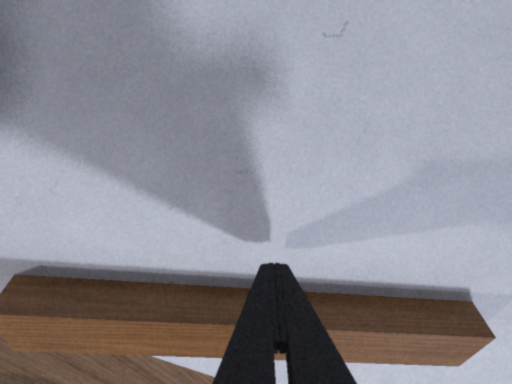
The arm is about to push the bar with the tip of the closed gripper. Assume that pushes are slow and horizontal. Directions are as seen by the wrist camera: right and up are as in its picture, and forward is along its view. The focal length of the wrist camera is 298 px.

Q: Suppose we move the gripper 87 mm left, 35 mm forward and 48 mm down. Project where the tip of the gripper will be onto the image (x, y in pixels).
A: [94, 346]

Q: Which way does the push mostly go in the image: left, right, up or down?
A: left

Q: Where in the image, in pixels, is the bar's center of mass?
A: [257, 324]

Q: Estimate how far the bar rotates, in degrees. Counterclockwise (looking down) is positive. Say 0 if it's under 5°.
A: 19

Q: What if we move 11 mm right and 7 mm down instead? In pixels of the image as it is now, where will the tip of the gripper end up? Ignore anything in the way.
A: [303, 287]

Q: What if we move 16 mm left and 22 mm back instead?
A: [224, 287]

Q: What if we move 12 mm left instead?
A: [241, 269]
